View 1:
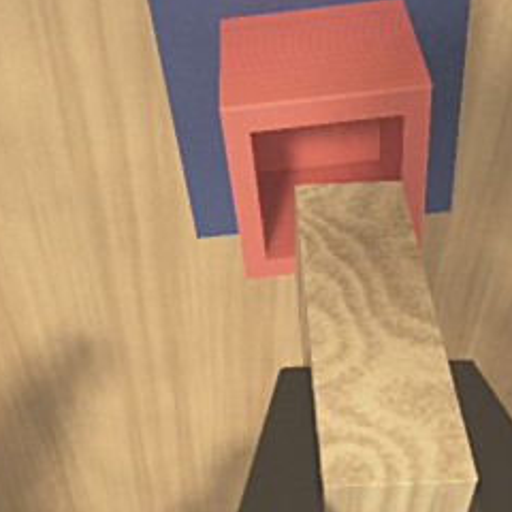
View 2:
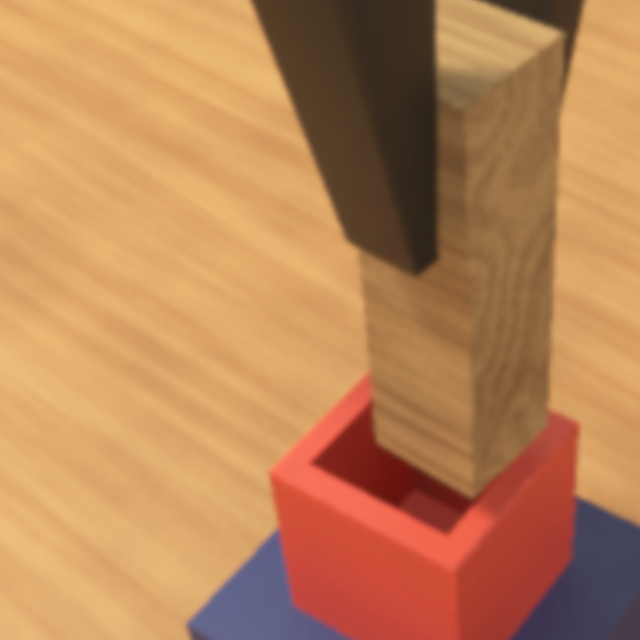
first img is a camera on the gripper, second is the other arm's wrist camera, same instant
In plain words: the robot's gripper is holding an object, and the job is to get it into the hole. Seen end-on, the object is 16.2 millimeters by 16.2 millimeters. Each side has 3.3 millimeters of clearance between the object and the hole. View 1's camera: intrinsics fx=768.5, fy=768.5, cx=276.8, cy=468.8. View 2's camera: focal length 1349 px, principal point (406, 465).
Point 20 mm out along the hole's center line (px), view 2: (419, 336)
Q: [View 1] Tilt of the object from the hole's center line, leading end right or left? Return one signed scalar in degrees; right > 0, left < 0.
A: 0
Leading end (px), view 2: (462, 434)
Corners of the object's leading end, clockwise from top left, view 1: (294, 184), (401, 180), (391, 268), (295, 272)
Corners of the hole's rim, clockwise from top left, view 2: (405, 363), (541, 426), (447, 536), (307, 463)
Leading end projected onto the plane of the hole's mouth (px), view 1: (343, 217)
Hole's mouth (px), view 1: (329, 192)
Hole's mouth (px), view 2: (425, 445)
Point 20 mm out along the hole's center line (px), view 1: (341, 271)
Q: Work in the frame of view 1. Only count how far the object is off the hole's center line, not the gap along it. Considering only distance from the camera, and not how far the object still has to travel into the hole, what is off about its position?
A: It is too far from the camera
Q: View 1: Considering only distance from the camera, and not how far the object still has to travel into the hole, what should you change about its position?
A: Move it closer to the camera
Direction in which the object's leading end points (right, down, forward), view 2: [0.05, 0.66, 0.75]
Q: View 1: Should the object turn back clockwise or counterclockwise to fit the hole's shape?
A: counterclockwise
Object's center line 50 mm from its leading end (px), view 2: (453, 109)
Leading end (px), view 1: (345, 228)
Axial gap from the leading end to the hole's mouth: 3.1 mm
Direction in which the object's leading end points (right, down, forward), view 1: [-0.04, -0.78, 0.62]
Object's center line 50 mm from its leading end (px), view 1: (385, 473)
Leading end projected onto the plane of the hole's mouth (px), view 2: (462, 449)
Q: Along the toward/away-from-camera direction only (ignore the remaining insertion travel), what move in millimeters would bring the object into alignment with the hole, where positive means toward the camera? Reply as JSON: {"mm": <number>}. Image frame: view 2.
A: {"mm": -1.1}
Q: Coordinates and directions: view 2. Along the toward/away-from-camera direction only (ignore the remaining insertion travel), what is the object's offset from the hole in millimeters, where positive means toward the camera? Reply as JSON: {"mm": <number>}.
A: {"mm": 1.1}
